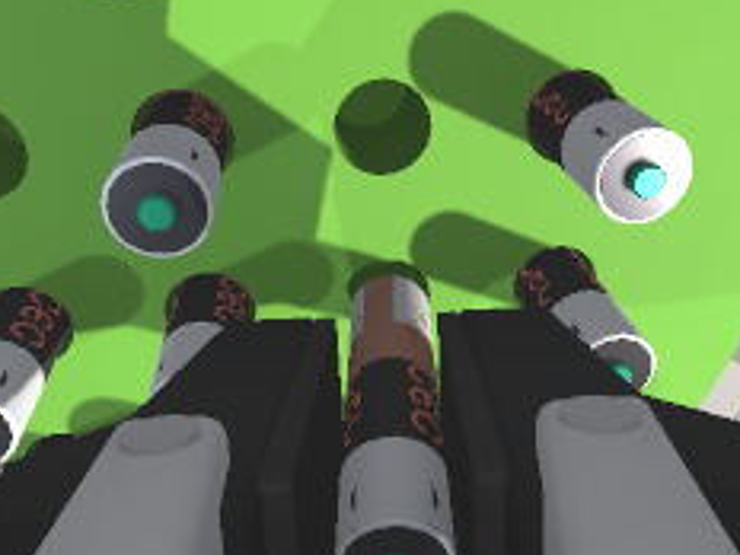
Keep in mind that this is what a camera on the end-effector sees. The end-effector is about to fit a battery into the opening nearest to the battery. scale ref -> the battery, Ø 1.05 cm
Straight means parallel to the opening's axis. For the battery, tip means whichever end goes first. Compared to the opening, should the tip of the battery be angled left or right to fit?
Left.
